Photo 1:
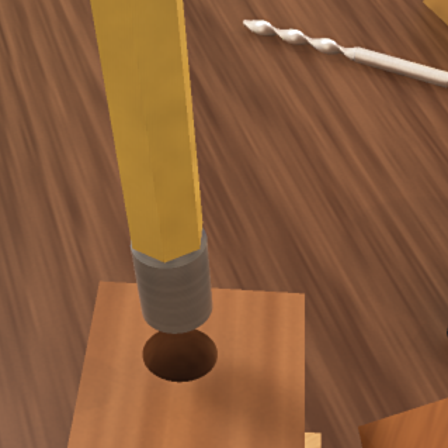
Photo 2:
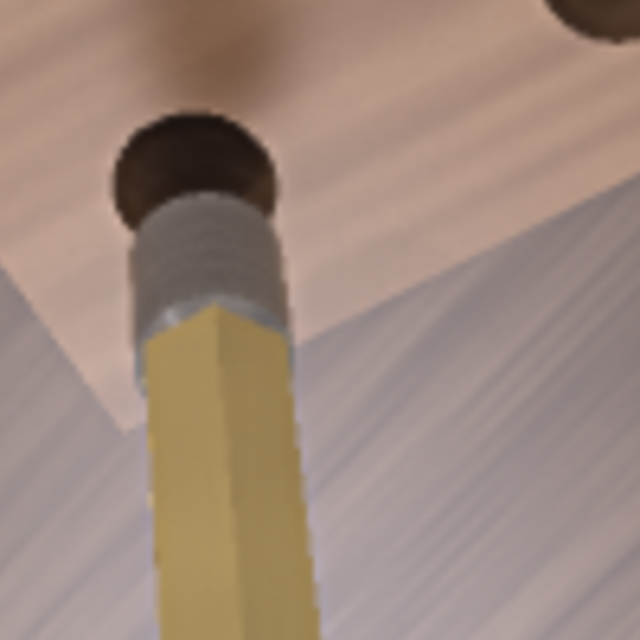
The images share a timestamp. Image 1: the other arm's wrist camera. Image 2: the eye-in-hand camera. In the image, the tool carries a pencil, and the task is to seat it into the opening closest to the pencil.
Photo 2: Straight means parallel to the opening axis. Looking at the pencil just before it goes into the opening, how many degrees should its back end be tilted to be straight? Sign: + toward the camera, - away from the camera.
+2.2°
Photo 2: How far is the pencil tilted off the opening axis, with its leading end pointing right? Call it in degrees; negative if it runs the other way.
-4.6
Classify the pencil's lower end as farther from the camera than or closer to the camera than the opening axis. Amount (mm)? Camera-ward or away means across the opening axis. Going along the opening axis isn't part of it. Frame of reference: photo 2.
Closer, 0.5 mm
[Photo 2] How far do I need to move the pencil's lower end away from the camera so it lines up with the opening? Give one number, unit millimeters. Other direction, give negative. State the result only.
0.5
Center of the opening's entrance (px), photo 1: (180, 353)
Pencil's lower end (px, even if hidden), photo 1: (177, 311)
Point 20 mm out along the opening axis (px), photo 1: (179, 250)
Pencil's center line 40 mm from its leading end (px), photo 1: (144, 53)
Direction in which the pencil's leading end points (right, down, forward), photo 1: [0.03, 0.60, 0.80]
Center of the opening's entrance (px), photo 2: (194, 187)
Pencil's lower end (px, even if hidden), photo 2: (205, 252)
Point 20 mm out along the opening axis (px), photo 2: (183, 338)
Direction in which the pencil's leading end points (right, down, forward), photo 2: [-0.09, -0.62, 0.78]
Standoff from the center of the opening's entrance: 9.7 mm
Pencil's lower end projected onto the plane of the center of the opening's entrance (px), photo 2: (210, 182)
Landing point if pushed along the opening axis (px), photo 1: (178, 359)
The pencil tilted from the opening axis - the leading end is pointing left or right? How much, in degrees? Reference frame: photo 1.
Right, 4.6 deg
